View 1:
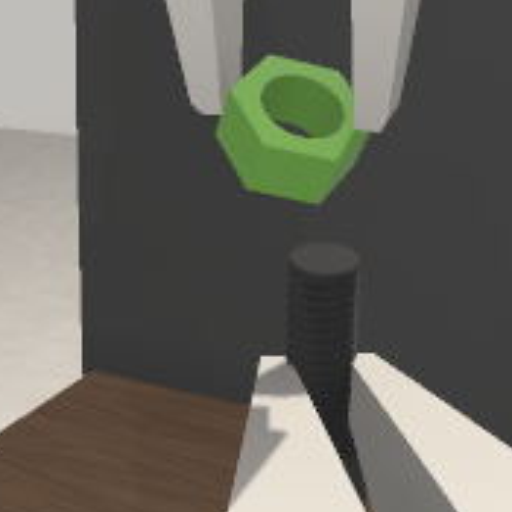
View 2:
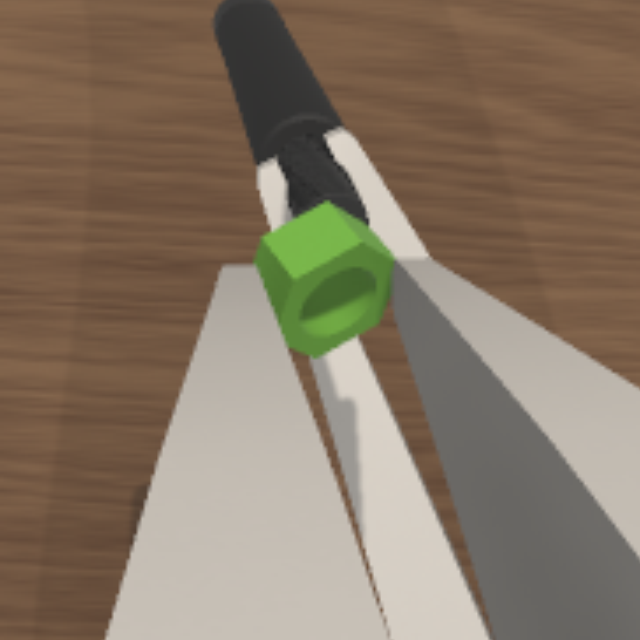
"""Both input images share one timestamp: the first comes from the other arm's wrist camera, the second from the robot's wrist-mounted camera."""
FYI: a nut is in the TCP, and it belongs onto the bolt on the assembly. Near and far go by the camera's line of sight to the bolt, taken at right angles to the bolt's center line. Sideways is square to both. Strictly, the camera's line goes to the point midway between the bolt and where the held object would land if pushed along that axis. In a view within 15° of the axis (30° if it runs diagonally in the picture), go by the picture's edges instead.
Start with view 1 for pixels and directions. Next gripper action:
Swing the nut's rear end 16 degrees left and 26 degrees away from the camera, pivoting on its leading end. Shift the nut 4 mm right and 2 mm toward the camera. Then push it straight on.
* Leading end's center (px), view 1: (284, 151)
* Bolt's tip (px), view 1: (324, 257)
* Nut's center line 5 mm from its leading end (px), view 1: (298, 118)
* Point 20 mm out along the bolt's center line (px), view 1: (328, 72)
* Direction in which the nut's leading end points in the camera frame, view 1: [-0.18, 0.55, 0.81]
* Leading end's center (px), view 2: (304, 259)
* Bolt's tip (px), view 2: (334, 226)
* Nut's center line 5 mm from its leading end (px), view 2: (329, 290)
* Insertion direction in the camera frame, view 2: [-0.01, -0.33, 0.94]
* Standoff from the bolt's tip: 11 mm
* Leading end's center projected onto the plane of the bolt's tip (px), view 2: (291, 221)
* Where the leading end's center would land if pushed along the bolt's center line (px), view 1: (284, 248)
